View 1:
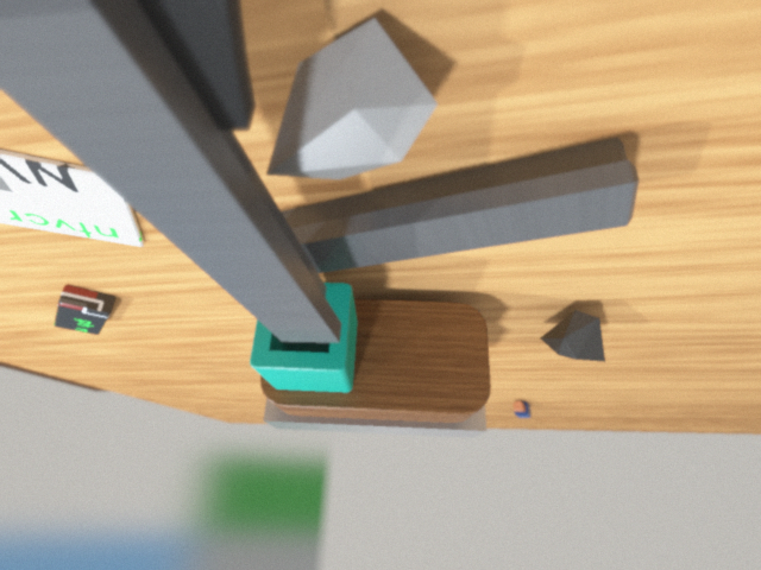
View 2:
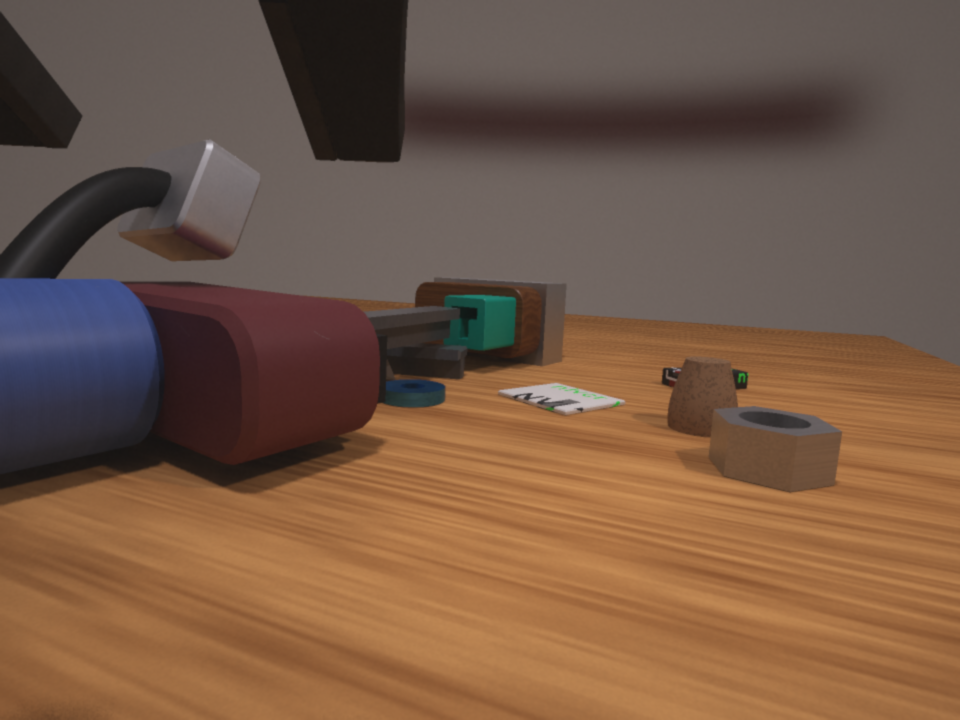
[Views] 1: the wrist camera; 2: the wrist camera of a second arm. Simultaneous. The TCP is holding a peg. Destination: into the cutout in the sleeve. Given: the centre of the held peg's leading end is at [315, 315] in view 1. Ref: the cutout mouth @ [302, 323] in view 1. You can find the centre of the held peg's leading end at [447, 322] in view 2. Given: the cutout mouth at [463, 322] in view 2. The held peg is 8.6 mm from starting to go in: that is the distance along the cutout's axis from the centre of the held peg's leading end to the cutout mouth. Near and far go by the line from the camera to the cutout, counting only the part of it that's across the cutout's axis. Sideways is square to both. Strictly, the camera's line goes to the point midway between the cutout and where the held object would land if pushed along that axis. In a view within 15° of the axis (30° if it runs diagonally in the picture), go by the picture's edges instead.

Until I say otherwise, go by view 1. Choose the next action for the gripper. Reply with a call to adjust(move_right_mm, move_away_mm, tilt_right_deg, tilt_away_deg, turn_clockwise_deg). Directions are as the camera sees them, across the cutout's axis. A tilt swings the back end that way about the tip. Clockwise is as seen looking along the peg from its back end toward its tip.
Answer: adjust(-4.4, 2.9, 7, -4, -1)
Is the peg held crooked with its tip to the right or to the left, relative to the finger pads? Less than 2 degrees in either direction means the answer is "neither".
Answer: Right
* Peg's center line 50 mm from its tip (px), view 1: [244, 222]
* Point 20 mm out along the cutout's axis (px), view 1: [290, 298]
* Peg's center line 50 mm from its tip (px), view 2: [395, 329]
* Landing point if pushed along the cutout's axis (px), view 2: [456, 321]
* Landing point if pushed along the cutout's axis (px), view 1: [319, 325]
